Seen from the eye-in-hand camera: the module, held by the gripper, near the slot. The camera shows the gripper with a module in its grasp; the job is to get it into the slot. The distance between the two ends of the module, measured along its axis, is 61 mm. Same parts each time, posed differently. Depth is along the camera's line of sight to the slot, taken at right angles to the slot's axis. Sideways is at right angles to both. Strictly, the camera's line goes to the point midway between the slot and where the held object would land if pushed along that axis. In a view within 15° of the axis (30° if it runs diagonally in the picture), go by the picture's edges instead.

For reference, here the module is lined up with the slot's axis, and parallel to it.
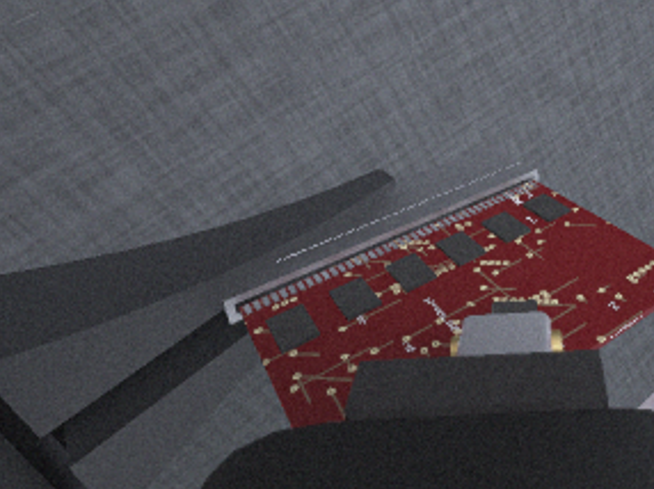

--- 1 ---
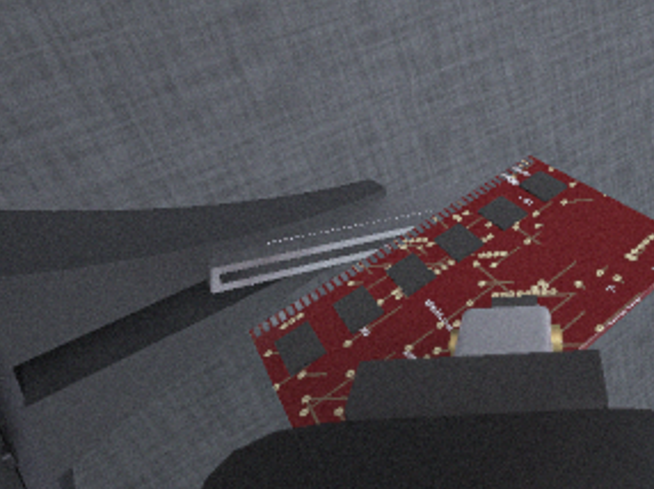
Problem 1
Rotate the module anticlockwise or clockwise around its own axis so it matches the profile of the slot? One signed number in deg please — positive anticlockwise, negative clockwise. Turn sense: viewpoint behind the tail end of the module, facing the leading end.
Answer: -23

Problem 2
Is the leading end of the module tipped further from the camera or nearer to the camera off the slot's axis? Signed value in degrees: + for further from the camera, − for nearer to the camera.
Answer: -1

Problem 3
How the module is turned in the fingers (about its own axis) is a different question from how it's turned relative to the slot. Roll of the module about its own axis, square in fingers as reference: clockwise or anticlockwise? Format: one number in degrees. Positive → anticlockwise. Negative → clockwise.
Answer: 11

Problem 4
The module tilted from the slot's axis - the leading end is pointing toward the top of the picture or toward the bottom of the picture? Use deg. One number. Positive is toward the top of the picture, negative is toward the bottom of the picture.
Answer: 0
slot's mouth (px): (391, 241)
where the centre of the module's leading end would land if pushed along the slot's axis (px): (393, 220)
